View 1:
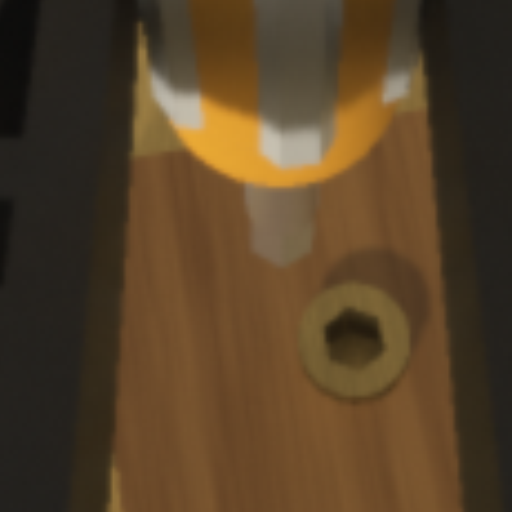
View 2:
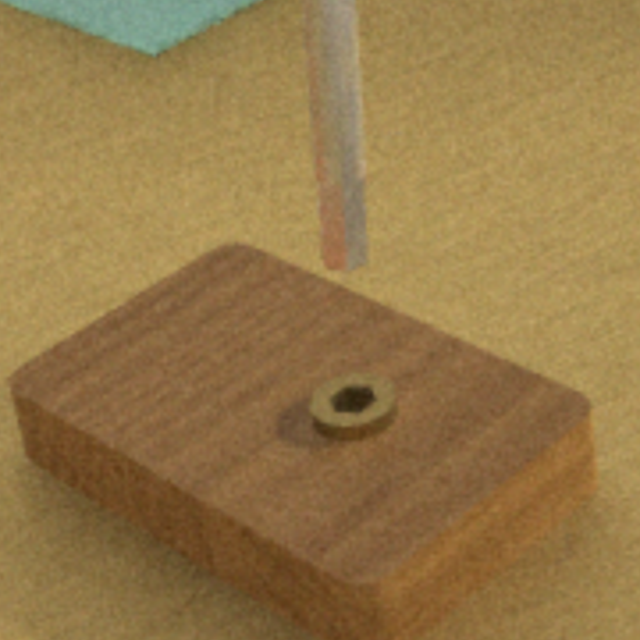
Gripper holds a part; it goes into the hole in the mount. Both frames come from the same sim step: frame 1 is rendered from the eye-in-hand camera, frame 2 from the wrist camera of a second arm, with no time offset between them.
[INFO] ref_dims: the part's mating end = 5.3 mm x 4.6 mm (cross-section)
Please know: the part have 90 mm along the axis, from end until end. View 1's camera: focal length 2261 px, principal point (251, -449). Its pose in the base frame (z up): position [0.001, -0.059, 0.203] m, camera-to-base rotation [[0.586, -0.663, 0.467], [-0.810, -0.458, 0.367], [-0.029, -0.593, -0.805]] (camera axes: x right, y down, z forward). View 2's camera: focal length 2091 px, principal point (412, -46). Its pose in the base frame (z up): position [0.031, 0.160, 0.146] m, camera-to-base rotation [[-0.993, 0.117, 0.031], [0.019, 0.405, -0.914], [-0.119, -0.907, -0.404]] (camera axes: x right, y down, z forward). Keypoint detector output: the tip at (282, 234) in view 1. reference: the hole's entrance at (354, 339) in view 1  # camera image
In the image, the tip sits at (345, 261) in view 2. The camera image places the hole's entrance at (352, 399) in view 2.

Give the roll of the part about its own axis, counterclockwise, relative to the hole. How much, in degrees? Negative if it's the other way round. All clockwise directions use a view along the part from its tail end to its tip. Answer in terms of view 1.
-9
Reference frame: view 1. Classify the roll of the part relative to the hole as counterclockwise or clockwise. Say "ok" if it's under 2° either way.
clockwise
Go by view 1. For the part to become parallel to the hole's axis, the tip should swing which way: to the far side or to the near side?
near side
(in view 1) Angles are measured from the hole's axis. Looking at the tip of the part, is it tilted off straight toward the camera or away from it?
Away
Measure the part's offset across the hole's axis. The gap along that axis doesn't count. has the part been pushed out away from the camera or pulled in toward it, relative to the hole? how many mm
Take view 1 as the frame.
pushed out away from the camera, 1.6 mm
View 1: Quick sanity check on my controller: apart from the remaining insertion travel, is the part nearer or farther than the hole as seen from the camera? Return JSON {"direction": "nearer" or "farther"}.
{"direction": "farther"}
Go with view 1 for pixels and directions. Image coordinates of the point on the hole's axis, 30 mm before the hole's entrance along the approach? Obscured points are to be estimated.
(357, 210)
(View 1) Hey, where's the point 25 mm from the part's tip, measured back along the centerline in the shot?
(281, 142)
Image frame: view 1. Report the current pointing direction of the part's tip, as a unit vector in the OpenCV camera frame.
[0.01, 0.51, 0.86]
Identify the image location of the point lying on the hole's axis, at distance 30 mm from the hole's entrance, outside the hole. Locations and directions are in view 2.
(314, 157)
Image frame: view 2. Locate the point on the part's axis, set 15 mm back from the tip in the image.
(336, 126)
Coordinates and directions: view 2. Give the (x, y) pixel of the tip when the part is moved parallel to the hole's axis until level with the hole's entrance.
(371, 428)
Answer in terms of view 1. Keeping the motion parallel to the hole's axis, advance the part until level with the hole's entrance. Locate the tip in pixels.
(286, 320)
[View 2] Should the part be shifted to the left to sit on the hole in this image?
Yes
